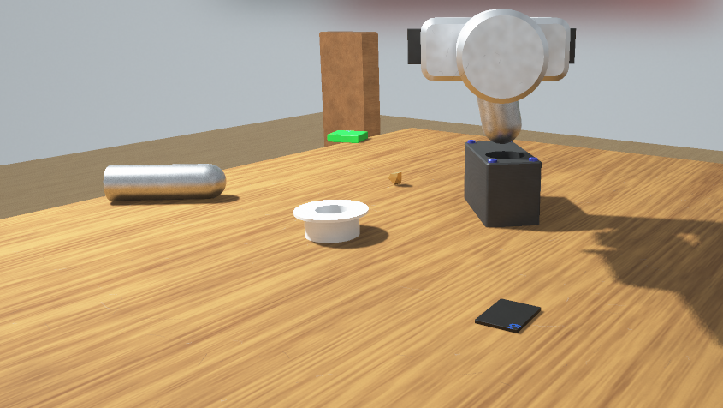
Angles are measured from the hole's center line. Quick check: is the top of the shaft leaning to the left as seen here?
Yes.
